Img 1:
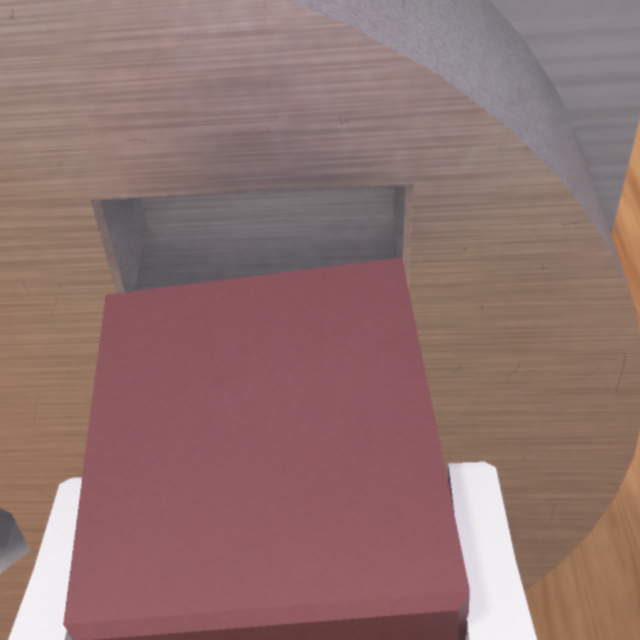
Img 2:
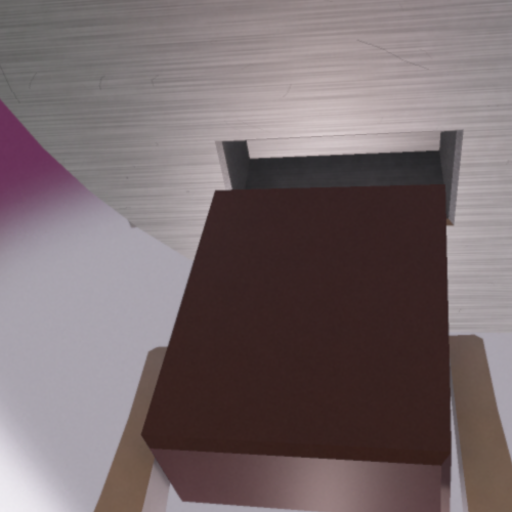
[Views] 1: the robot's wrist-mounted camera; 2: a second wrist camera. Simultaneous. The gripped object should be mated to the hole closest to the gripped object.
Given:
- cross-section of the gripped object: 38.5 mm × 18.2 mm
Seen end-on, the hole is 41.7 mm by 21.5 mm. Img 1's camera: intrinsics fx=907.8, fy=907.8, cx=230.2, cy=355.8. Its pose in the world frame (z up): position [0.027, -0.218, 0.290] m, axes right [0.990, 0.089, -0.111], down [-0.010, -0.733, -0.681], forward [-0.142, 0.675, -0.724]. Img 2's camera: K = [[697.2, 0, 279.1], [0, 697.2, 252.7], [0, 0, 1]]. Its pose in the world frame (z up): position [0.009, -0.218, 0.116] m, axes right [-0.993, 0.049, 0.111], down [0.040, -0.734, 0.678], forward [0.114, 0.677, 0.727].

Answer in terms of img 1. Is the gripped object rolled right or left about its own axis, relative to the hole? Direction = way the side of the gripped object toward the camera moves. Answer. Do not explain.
Left

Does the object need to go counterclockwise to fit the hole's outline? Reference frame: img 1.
No

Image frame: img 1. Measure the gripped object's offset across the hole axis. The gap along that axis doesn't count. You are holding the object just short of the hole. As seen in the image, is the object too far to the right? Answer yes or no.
Yes

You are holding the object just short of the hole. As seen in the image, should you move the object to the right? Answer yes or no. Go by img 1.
No

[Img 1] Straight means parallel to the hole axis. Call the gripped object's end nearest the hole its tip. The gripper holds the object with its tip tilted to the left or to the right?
The tip is tilted to the left.

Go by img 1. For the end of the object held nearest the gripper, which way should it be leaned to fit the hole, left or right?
left

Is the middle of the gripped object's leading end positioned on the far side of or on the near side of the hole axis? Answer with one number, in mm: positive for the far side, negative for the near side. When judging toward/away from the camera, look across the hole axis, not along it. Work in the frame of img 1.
+1

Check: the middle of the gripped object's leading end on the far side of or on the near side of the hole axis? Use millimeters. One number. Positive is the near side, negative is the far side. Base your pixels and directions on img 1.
-1

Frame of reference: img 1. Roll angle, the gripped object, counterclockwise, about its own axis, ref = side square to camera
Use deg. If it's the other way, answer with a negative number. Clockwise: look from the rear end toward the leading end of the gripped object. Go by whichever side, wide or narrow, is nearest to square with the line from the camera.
+6
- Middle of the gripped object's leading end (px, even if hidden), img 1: (260,319)
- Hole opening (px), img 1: (256,258)
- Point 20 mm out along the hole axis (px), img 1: (248,360)
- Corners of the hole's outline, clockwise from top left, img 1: (99,204), (405,190), (401,307), (128,315)
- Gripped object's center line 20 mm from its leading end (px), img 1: (265,435)
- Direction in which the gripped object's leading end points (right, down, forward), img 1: [-0.01, -0.73, 0.68]
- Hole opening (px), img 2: (339,185)
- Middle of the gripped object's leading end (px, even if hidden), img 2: (332,221)
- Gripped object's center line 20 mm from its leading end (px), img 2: (320,310)
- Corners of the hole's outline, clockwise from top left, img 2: (221,145), (457,134), (449,222), (239,228)
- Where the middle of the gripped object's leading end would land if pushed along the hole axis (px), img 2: (333,179)
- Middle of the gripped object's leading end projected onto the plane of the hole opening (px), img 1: (264,265)
